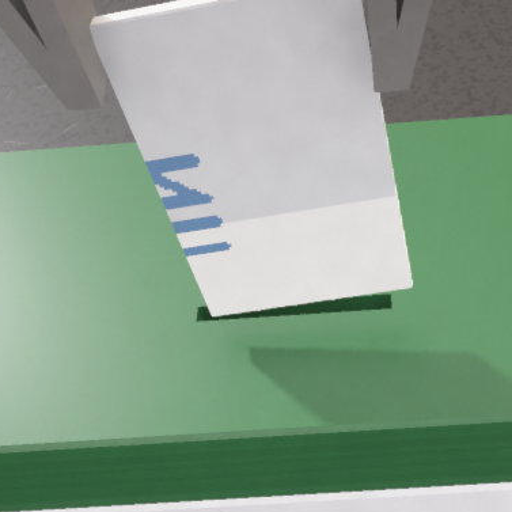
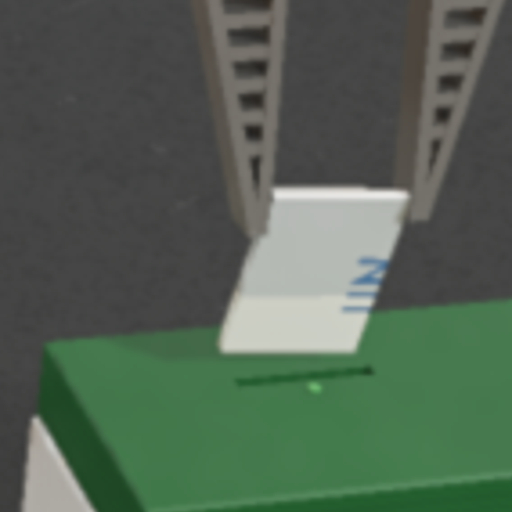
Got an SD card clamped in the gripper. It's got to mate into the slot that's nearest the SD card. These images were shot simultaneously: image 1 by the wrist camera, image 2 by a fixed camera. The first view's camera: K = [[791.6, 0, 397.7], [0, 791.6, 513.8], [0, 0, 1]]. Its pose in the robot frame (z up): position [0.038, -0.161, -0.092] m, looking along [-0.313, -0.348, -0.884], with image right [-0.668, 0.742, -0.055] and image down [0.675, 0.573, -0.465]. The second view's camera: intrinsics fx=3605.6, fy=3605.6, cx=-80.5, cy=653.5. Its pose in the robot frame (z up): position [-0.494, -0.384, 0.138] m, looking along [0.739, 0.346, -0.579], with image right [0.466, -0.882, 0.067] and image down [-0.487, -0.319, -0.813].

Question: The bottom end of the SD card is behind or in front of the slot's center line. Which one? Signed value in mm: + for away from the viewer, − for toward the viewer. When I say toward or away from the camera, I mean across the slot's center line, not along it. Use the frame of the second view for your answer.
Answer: 1
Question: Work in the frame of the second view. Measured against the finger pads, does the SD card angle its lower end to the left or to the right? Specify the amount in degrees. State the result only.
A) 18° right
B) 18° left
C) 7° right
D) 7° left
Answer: D
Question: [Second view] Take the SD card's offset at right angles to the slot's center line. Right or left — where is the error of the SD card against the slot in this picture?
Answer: Left
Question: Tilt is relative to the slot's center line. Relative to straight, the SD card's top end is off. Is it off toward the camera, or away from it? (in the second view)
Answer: toward
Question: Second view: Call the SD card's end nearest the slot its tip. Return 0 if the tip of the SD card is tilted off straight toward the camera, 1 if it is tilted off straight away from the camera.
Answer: 1
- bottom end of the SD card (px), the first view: (311, 297)
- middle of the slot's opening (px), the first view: (293, 307)
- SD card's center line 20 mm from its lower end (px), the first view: (261, 132)
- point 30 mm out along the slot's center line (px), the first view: (237, 77)
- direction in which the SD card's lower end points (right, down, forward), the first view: [0.16, 0.60, 0.79]
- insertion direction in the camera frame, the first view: [0.06, 0.46, 0.88]
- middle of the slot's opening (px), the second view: (304, 376)
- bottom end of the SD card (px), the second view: (286, 347)
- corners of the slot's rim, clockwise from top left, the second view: (233, 379), (370, 366), (375, 373), (238, 387)
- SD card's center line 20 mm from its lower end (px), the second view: (320, 252)
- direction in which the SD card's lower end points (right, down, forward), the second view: [-0.21, 0.71, 0.67]
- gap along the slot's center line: 4 mm
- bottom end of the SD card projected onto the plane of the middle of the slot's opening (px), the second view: (283, 370)
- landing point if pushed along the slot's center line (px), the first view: (316, 322)
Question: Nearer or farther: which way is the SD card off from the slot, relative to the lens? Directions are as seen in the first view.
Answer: Nearer
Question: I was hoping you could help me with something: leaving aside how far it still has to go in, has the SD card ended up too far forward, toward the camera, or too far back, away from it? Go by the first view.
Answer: forward
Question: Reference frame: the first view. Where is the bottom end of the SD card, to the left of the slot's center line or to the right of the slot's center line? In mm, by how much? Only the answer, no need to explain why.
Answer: 2 mm right
